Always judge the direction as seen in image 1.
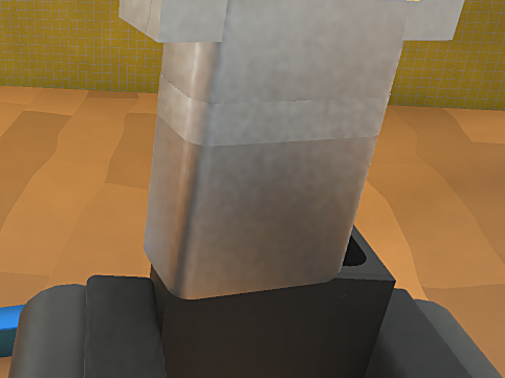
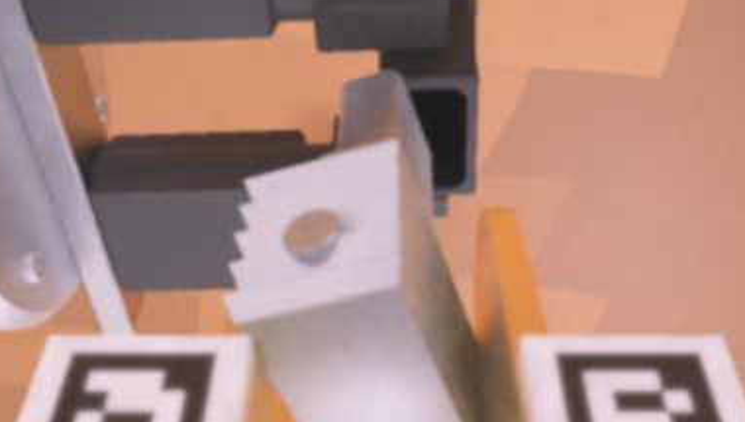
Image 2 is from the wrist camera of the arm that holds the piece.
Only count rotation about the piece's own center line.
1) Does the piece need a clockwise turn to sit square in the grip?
yes
